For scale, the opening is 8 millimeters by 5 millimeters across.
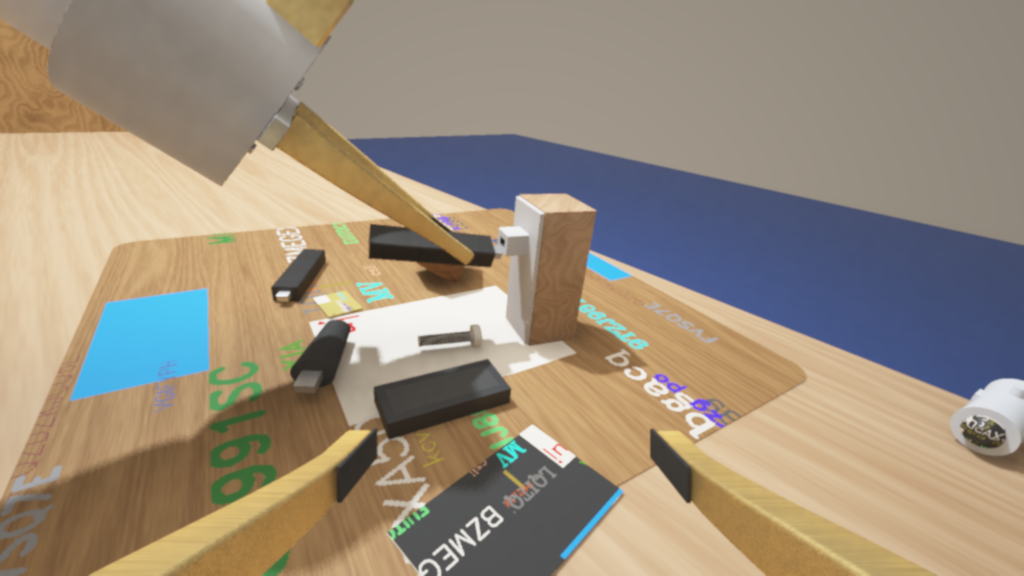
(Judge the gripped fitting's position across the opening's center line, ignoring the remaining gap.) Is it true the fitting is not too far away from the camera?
No
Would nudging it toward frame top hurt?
No
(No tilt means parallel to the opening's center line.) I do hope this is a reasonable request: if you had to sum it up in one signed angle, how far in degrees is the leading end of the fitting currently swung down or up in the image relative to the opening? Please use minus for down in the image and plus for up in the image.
-8°
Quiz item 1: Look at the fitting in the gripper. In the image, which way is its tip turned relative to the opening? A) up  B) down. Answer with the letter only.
B
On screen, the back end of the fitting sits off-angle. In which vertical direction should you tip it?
Down
